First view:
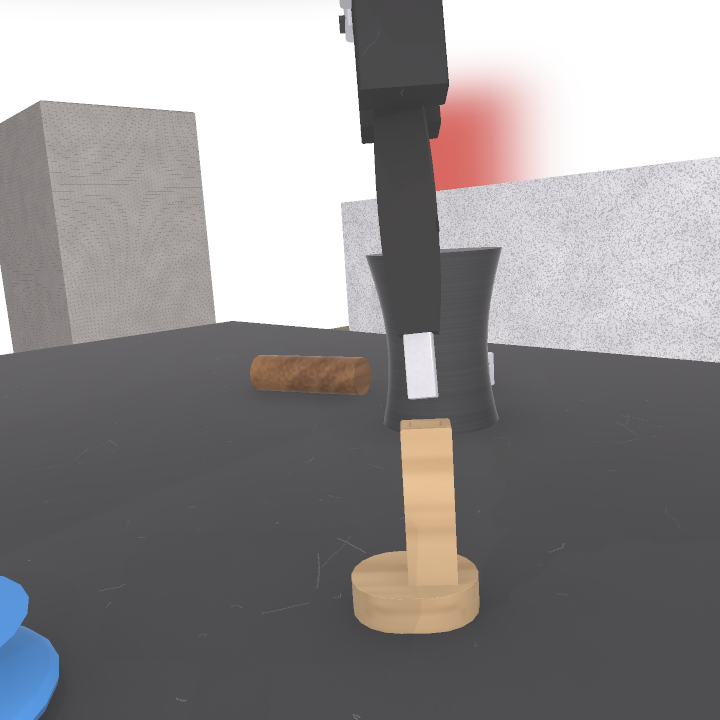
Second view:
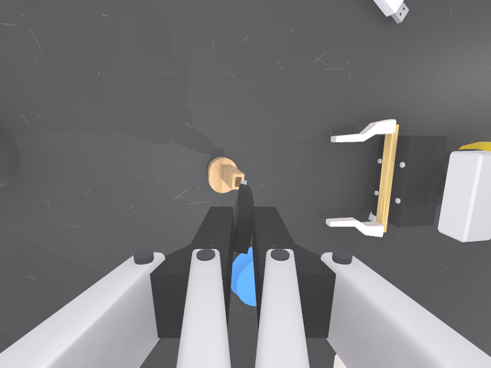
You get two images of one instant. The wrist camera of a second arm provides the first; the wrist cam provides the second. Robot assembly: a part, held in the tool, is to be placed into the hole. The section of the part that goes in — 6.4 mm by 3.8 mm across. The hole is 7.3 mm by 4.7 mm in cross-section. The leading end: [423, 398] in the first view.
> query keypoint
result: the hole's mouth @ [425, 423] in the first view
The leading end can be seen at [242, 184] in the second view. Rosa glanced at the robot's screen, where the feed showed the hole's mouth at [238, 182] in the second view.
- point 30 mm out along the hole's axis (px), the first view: [418, 289]
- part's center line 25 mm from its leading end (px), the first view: [414, 287]
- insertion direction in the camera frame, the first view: [0.06, 0.98, 0.17]
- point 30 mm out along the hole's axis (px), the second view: [252, 194]
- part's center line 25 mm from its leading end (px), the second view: [242, 196]
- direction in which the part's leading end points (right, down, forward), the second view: [0.00, -0.28, 0.96]
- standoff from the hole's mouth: 6.3 mm
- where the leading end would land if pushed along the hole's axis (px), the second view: [240, 182]
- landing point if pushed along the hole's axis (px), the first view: [424, 425]
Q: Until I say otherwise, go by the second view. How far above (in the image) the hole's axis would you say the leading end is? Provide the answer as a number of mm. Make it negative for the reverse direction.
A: -0.3
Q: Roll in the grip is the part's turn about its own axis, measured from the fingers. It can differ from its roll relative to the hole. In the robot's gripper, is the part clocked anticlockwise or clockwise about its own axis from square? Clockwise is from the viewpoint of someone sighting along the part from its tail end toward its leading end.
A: clockwise
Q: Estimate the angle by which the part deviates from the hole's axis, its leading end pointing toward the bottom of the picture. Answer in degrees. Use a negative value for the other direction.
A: -1
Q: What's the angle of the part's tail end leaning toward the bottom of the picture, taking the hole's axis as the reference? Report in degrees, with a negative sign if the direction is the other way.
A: 1
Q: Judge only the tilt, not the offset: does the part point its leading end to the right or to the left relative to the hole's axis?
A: right
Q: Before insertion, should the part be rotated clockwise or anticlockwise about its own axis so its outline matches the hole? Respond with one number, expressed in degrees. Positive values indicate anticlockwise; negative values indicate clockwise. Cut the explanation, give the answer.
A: 8
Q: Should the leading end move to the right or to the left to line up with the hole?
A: left
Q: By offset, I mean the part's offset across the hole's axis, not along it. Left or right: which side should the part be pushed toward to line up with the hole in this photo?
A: left
